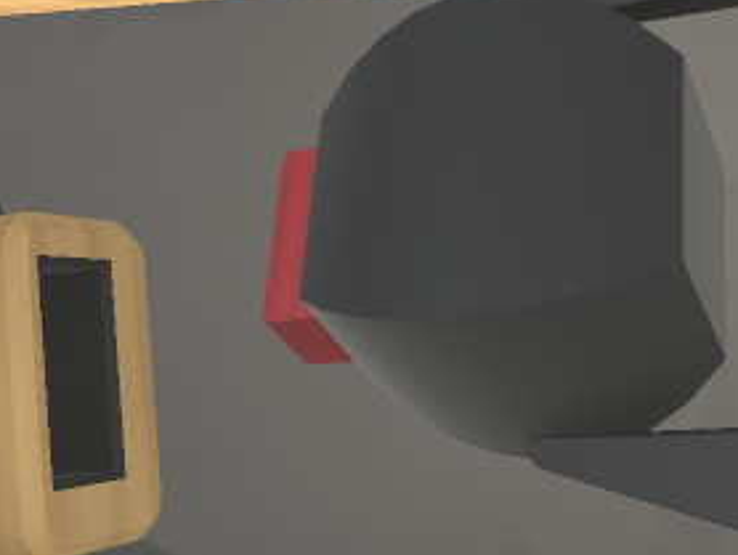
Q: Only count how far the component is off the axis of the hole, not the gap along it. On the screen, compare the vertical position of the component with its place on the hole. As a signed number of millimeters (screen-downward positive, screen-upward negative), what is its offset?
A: -9.9 mm
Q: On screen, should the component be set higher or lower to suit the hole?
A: lower
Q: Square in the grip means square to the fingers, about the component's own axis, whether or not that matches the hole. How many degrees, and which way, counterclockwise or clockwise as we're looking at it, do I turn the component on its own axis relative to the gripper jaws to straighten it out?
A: 26 degrees counterclockwise
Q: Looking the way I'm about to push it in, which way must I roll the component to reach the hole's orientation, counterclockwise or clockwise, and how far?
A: Counterclockwise, 26°.
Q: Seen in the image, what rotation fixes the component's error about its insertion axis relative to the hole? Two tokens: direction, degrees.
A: anticlockwise 26
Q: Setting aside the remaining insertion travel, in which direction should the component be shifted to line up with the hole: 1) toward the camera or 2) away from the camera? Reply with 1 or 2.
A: 1
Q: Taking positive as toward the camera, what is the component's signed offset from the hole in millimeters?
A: -8.5 mm
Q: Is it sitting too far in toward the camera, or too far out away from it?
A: Too far out away from it
